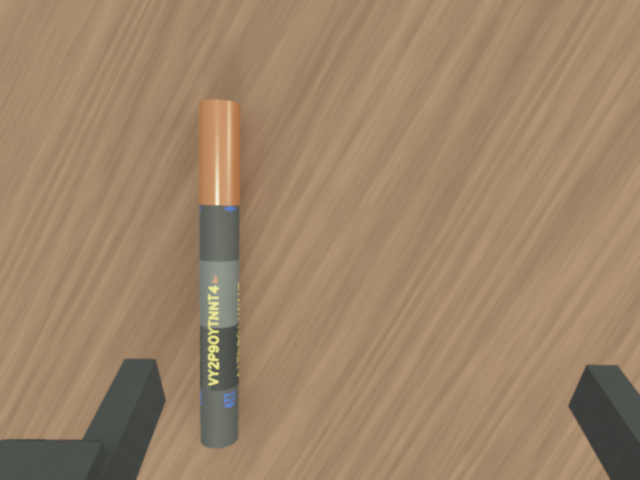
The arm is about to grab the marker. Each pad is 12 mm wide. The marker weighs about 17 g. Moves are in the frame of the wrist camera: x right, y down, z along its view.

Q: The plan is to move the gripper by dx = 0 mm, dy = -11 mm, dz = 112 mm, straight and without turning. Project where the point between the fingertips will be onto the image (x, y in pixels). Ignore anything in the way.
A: (341, 276)

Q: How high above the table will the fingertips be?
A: -11 mm

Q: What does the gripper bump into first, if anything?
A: The marker
